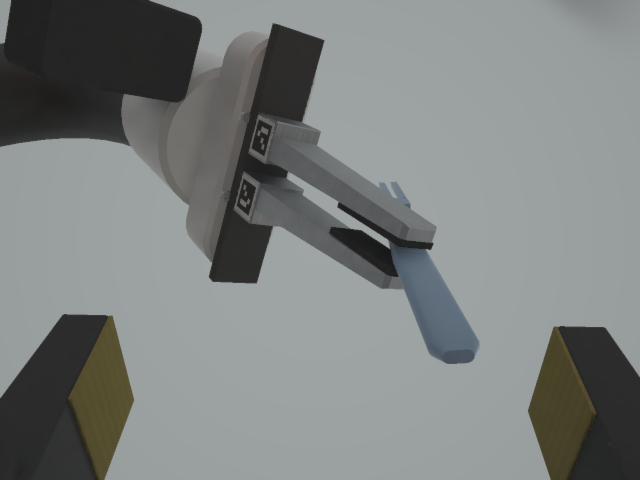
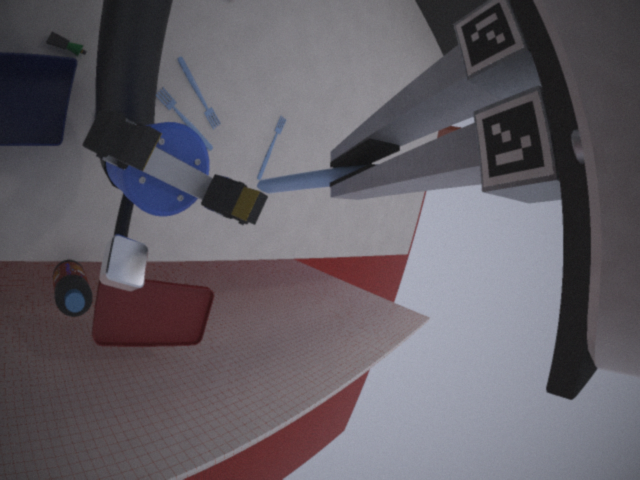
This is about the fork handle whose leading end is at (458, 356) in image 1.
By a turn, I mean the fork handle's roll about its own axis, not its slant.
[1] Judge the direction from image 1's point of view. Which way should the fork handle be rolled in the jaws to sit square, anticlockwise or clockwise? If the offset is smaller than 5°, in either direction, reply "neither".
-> clockwise

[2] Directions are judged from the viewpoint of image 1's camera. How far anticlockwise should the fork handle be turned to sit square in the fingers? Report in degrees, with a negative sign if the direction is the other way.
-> -19

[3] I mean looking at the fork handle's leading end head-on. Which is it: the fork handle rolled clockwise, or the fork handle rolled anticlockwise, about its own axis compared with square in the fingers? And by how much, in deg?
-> anticlockwise, 19°
